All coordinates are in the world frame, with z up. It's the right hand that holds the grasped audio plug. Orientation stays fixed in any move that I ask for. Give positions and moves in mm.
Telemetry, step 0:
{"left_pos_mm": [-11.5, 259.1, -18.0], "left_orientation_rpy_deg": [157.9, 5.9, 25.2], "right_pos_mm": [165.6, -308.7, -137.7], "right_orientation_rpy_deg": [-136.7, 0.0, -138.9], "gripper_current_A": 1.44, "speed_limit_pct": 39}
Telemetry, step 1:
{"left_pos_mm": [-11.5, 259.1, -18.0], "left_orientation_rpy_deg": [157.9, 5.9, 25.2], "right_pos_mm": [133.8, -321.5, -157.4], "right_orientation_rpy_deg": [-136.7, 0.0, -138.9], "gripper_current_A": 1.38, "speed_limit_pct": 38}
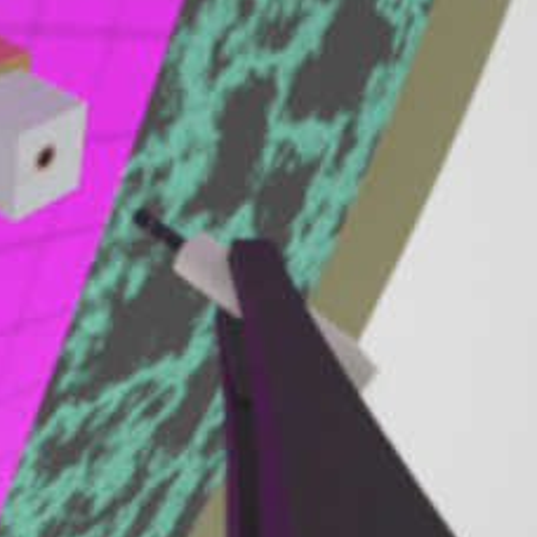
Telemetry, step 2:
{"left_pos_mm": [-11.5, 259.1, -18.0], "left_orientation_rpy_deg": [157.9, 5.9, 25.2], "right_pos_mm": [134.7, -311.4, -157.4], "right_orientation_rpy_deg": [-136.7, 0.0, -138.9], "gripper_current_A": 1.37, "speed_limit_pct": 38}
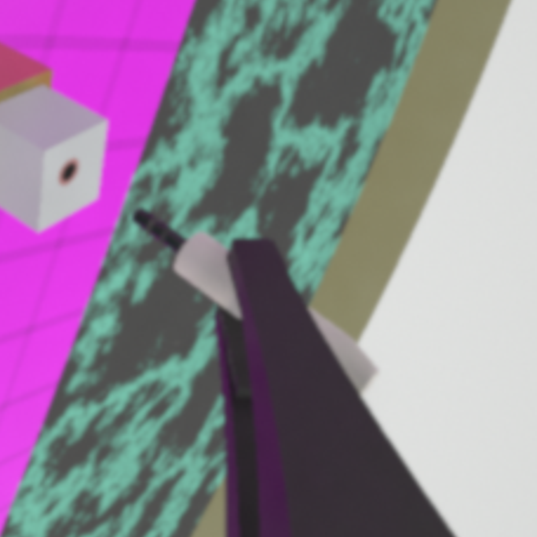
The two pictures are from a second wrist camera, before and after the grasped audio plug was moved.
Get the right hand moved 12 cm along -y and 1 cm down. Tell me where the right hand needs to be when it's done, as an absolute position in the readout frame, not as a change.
[134.7, -431.4, -167.4]
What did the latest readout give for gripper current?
1.37 A
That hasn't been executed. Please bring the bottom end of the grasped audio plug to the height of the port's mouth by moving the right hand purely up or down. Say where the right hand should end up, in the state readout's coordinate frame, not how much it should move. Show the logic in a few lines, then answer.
Now at [134.7, -311.4, -157.4]
Move by [0.0, 0.0, -18.1]
x: 134.7 + 0.0 = 134.7
y: -311.4 + 0.0 = -311.4
z: -157.4 - 18.1 = -175.5
=> [134.7, -311.4, -175.5]
